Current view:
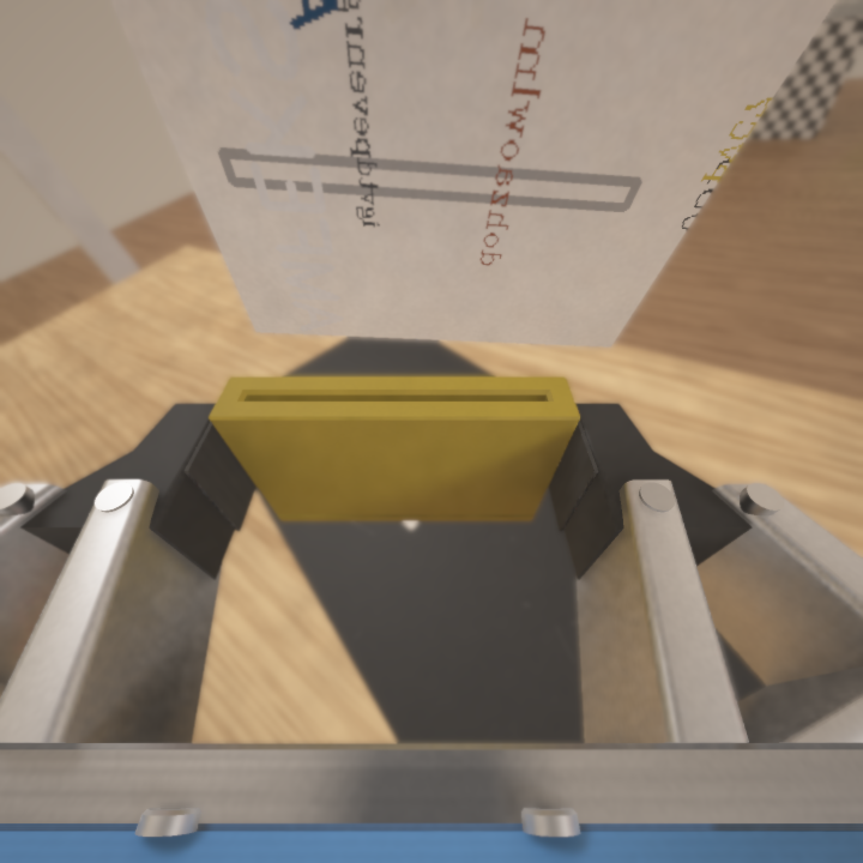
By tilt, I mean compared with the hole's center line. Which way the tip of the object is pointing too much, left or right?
It points too much to the left.
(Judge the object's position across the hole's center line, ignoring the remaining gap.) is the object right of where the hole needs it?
yes
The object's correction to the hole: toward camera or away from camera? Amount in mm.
Away from camera, 1.0 mm.
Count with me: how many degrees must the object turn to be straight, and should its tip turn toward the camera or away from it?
7 degrees, toward the camera.
